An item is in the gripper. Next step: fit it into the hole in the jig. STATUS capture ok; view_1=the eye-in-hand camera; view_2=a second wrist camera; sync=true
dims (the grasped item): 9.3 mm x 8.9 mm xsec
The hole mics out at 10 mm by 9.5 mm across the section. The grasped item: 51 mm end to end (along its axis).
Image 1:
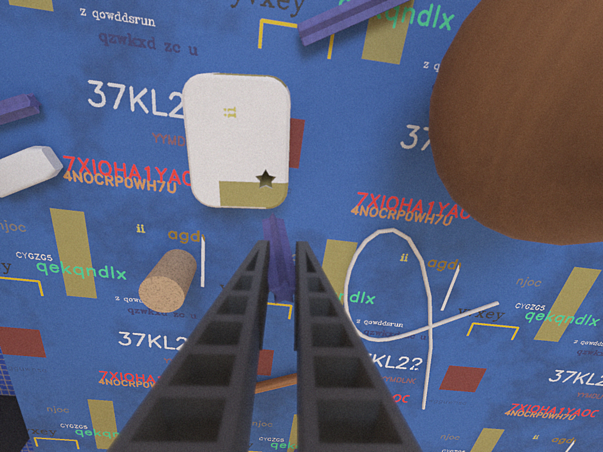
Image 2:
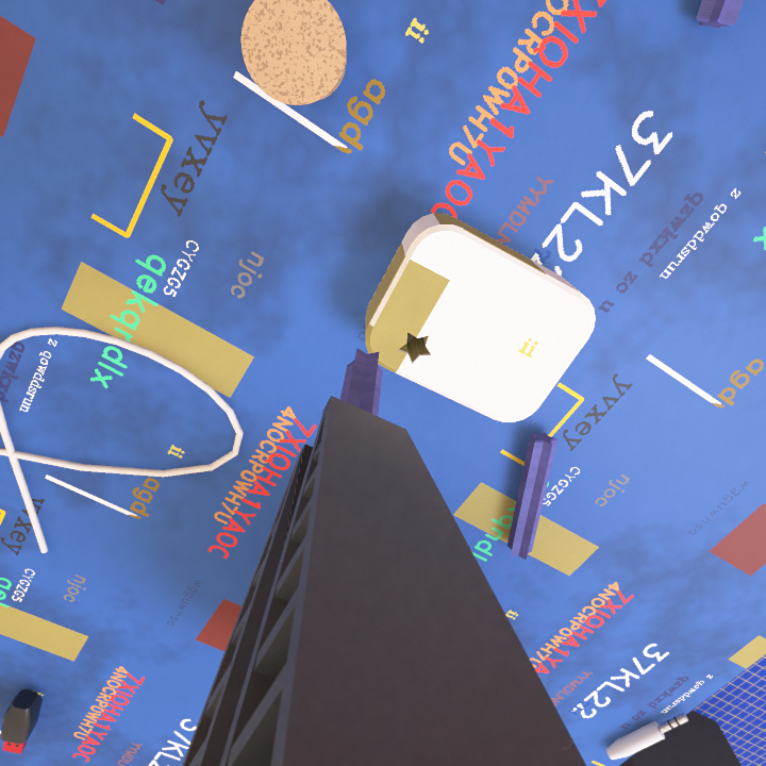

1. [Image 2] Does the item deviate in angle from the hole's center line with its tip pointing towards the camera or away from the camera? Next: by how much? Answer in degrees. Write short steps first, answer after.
Tip at (365,362)
10 mm back along its center line: (362,382)
If it were straight, that would be at (365,378)
The difference has a component of 3.9 px away from the camera
At about 3.71 px/mm, that's 3.9 / 3.71 = 1.1 mm
Its rear end leans asin(1.1 / 10) = 6° that way, so its tip points towards the camera
Answer: 6° towards
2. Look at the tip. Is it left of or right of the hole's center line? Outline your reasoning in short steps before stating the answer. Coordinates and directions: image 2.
Tip at (365,362), hole at (415,347)
Gap along the axis ≈ 16.4 mm
Pushed straight in, it lands at (366,339)
Its miss has a component of 48.3 px left
Scale that way ≈ 3.48 px/mm
Offset = 48.3 / 3.48 = 13.9 mm
Answer: left
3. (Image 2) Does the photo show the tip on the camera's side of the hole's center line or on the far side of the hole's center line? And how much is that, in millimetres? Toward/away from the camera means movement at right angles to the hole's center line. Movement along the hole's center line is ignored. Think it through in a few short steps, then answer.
Image 2: tip at (365,362), hole at (415,347)
Image 1: tip at (272,222), hole at (265,179)
Let g be the gap along the axis, d the offset away from image 2's camera, and s the offset to the right in image 2
s ≈ -13.9 mm
In image 2 it looks 1.3 mm out along the axis: 0.38 g + 0.92 d + 0.1 s = 1.3
In image 1 it looks 16.9 mm out along the axis: 0.31 g - 0.68 d - 0.66 s = 16.9
Solving: g = 16.4 mm, d = -3.9 mm
Answer: 3.9 mm to the camera's side
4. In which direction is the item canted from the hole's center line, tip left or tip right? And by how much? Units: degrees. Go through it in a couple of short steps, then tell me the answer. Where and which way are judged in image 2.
Tip at (365,362)
10 mm back along its center line: (362,382)
If it were straight, that would be at (365,378)
The difference has a component of 3.2 px left
At about 4.09 px/mm, that's 3.2 / 4.09 = 0.8 mm
Its rear end leans asin(0.8 / 10) = 5° that way, so its tip points right
Answer: 5° right
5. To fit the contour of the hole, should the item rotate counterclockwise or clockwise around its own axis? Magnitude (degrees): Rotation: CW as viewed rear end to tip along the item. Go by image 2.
0°
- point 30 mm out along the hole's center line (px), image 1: (259,204)
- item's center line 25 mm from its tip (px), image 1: (277,250)
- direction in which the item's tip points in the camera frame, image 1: [-0.15, -0.44, 0.89]
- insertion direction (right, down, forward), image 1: [-0.02, -0.43, 0.90]
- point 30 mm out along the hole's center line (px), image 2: (424,394)
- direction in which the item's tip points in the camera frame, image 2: [0.05, -0.53, 0.85]
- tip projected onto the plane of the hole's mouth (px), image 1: (274,207)
